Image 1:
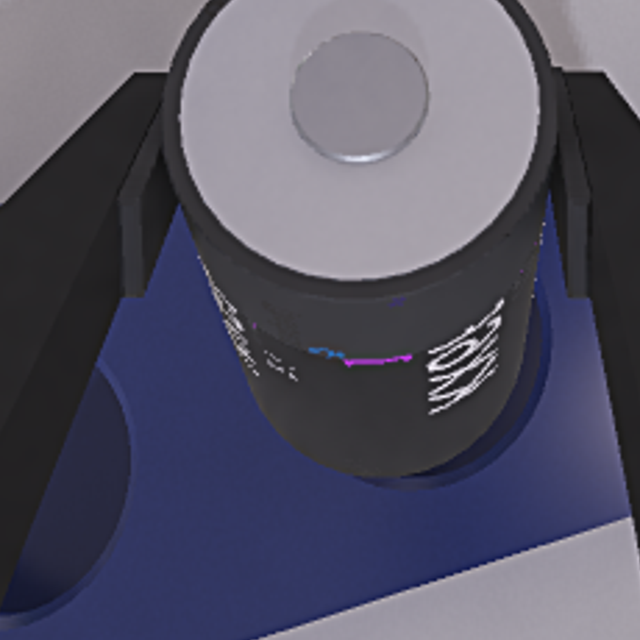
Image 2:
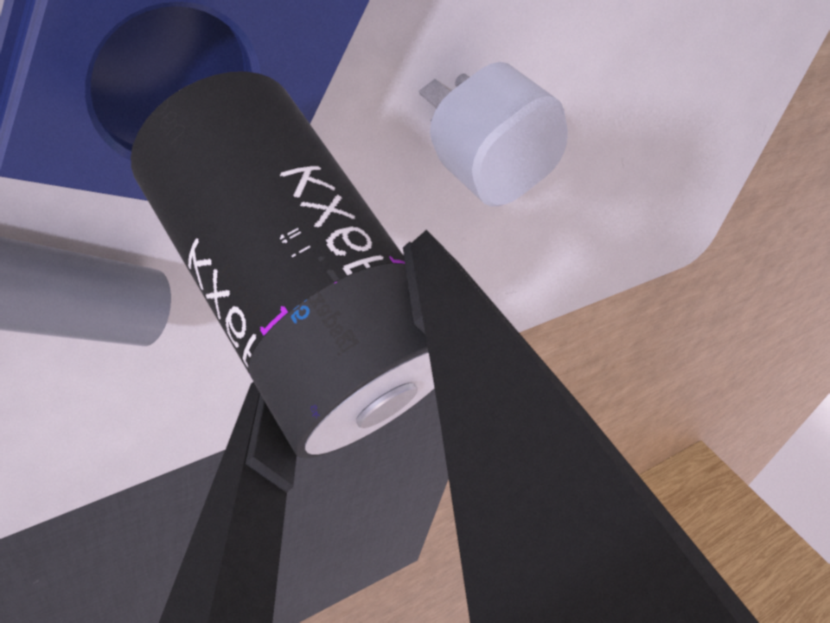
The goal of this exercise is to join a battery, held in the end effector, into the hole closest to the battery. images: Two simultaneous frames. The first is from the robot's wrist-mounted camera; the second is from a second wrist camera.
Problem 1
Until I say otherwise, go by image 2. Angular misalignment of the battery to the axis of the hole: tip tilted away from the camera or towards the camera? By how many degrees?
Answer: towards, 16 deg

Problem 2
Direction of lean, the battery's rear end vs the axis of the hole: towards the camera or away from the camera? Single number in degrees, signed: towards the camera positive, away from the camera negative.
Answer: -16
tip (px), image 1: (383,325)
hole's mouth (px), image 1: (410,334)
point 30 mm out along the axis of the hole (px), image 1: (364,321)
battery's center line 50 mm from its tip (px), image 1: (365,153)
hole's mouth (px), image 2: (178,91)
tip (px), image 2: (215,140)
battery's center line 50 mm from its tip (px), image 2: (350,349)
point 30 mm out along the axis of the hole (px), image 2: (236,168)
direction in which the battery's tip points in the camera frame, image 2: [-0.54, -0.78, 0.31]
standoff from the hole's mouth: 20 mm
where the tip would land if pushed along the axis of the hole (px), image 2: (178,92)
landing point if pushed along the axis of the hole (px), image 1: (411,333)
